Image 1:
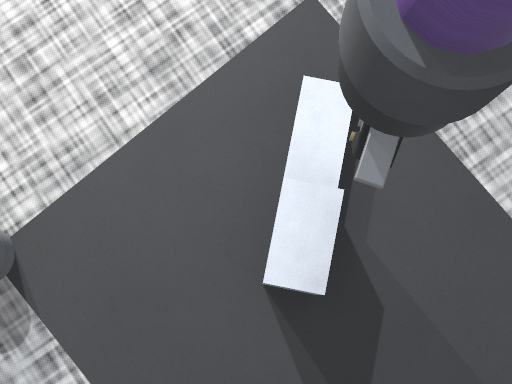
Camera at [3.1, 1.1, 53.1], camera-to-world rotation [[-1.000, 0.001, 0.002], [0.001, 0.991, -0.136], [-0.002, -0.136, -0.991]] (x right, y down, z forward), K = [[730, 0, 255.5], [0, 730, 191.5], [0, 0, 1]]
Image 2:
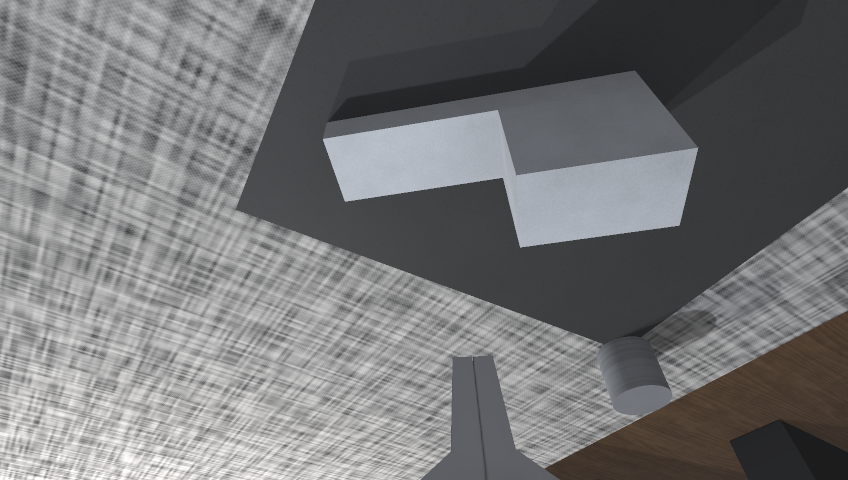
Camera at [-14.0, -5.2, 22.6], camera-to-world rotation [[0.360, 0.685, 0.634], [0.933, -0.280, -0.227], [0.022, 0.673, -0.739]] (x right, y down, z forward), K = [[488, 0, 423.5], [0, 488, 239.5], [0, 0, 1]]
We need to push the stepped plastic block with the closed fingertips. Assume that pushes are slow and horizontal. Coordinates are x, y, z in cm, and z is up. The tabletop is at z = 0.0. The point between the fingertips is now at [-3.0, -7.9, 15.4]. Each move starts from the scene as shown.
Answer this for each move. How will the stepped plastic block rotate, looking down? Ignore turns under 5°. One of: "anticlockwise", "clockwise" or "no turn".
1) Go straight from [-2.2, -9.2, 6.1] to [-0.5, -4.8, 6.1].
no turn
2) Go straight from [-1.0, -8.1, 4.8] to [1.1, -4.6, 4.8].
anticlockwise
